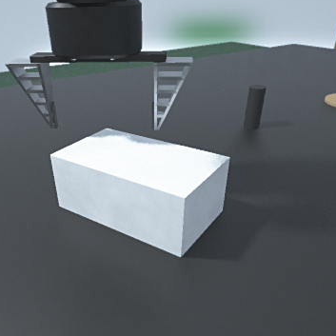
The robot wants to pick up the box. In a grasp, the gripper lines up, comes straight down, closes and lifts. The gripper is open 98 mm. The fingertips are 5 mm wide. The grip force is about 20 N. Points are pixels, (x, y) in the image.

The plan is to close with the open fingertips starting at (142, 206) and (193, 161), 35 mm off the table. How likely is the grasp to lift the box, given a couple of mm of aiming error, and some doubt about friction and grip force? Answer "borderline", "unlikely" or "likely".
borderline
